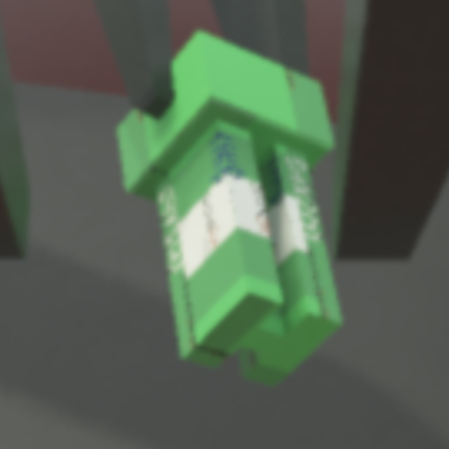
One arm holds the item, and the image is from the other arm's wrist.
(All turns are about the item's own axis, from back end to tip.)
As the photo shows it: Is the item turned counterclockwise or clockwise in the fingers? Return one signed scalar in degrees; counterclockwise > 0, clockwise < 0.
+4.2
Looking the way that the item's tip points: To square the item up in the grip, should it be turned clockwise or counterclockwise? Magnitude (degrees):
4.2° counterclockwise
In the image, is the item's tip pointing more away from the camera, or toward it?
Toward
